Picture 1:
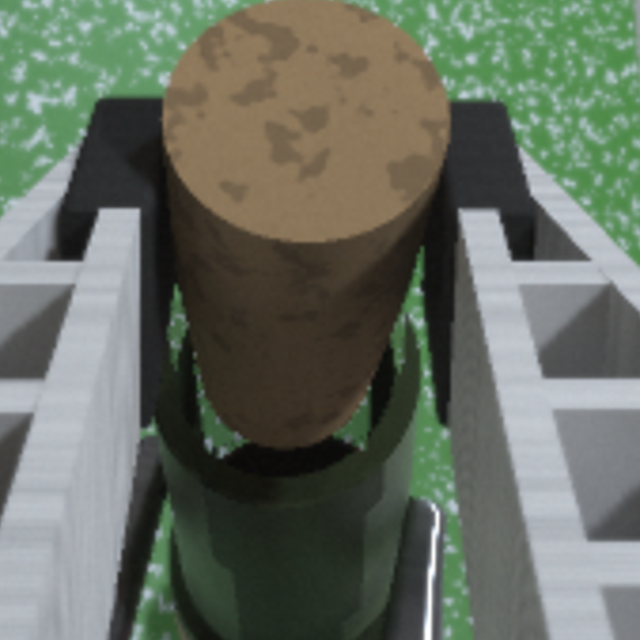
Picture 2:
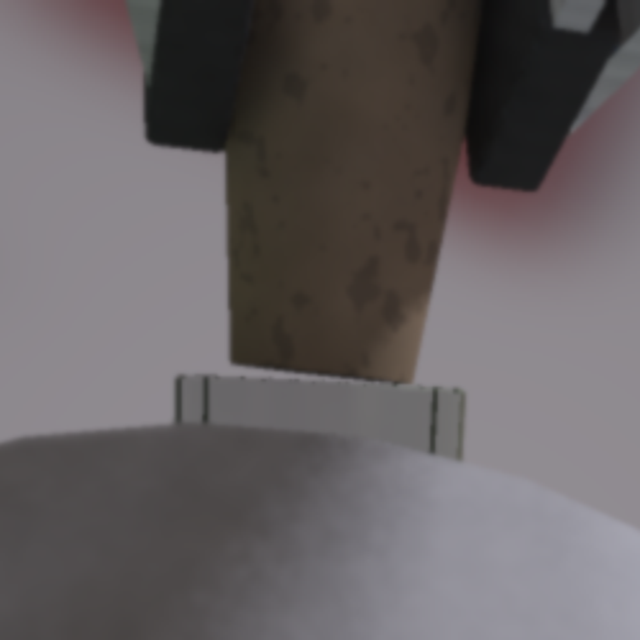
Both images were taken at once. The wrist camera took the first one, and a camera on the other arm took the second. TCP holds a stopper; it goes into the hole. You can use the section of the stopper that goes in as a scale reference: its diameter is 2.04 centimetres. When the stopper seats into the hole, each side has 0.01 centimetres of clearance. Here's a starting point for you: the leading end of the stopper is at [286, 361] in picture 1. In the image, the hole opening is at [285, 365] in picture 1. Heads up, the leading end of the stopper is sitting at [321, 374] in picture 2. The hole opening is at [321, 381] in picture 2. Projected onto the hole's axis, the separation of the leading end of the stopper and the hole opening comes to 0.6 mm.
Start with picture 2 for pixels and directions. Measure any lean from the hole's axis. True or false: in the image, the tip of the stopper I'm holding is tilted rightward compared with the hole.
False
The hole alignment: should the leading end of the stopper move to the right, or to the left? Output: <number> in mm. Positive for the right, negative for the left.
0
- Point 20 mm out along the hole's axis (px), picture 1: [281, 259]
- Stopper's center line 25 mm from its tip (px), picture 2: [349, 71]
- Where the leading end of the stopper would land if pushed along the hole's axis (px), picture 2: [321, 381]
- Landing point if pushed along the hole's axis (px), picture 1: [286, 364]
